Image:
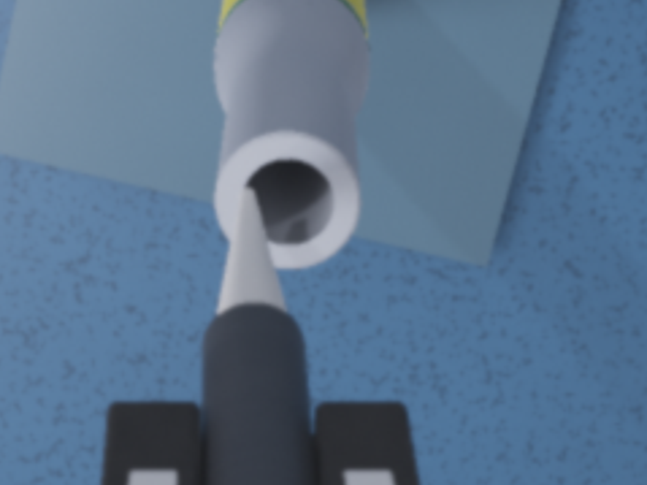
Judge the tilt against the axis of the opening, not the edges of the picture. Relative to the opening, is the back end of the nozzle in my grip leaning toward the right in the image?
Yes
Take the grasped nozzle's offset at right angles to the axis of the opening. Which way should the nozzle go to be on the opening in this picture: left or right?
right
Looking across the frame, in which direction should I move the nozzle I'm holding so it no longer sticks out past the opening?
To the right.
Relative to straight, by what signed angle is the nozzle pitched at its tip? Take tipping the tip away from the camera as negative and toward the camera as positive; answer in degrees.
+6°
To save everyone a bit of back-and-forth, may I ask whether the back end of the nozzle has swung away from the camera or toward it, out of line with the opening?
Away
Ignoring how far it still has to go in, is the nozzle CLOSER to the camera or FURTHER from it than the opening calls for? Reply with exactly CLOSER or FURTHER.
CLOSER
